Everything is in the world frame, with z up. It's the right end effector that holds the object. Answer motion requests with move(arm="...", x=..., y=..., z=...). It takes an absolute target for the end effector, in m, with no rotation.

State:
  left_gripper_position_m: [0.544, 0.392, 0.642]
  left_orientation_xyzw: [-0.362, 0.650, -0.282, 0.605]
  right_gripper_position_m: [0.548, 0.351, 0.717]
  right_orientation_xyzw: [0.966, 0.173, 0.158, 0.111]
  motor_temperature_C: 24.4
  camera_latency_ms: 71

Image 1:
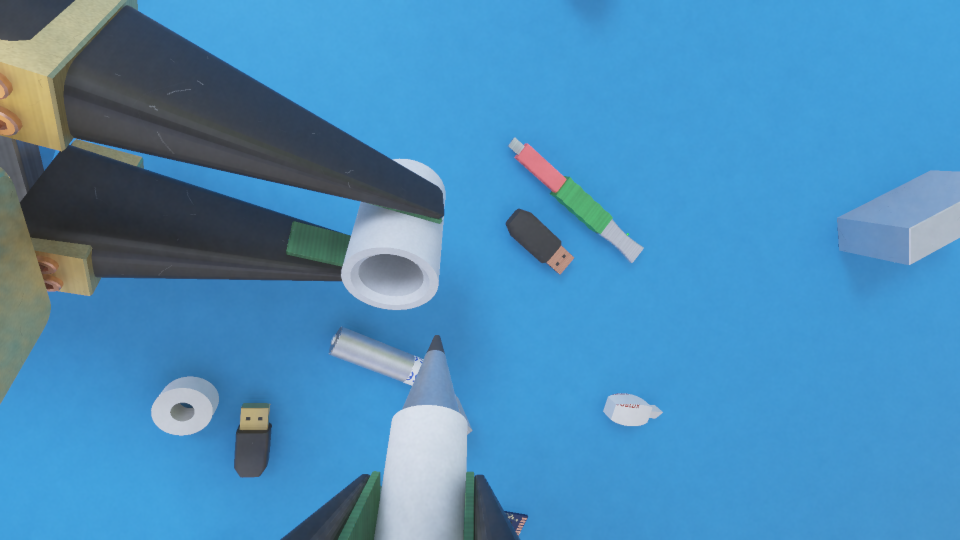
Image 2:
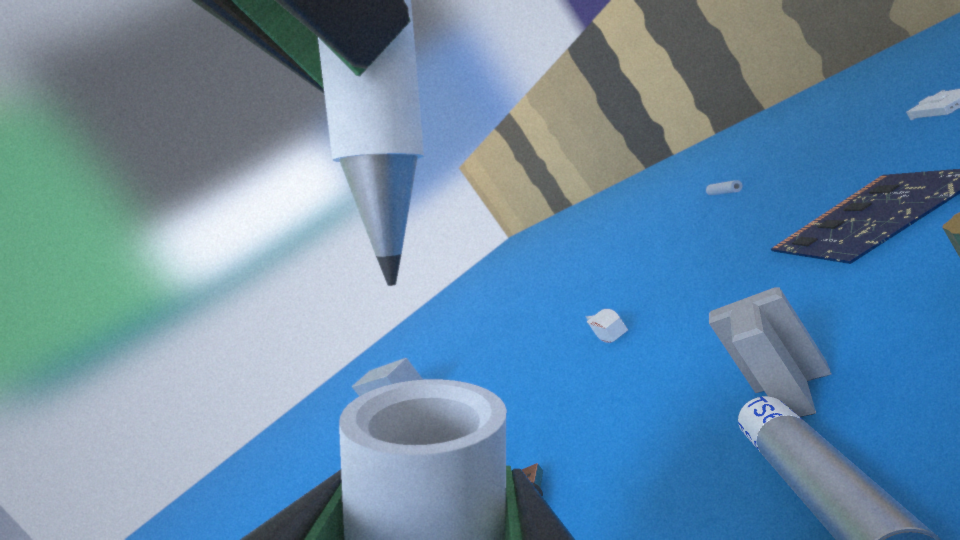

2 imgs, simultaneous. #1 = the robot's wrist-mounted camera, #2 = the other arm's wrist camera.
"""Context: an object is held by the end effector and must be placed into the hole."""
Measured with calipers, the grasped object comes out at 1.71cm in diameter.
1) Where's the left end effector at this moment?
[0.544, 0.392, 0.642]
